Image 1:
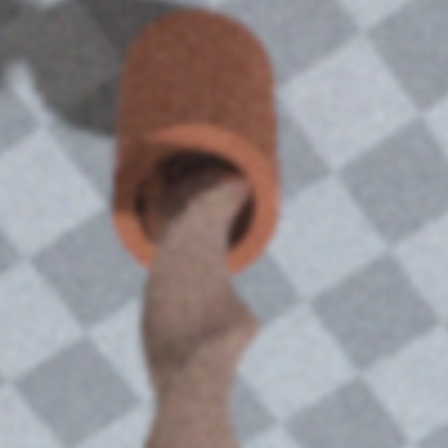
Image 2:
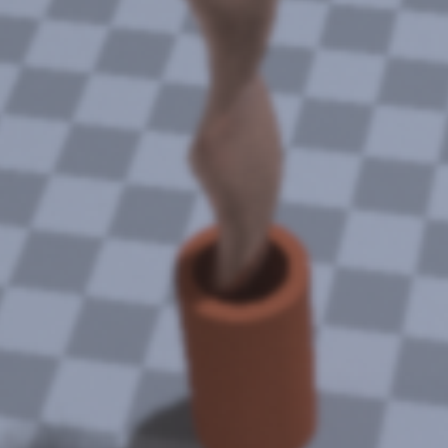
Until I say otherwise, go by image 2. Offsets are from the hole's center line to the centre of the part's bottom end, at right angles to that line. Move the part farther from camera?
No

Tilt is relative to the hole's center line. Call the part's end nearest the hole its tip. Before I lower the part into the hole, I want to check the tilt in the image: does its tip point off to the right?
No

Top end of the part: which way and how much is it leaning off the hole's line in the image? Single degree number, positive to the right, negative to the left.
2°

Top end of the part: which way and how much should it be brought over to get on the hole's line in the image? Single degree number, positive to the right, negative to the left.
-2°
